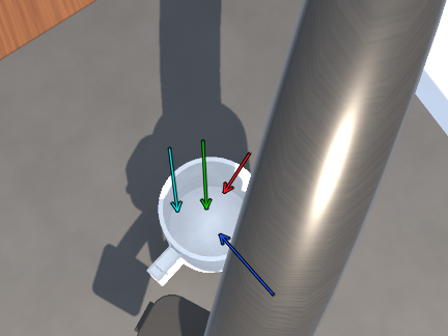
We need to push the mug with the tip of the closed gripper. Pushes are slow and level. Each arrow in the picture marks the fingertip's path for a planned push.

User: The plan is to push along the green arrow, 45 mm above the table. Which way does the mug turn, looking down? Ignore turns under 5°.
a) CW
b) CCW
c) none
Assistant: c
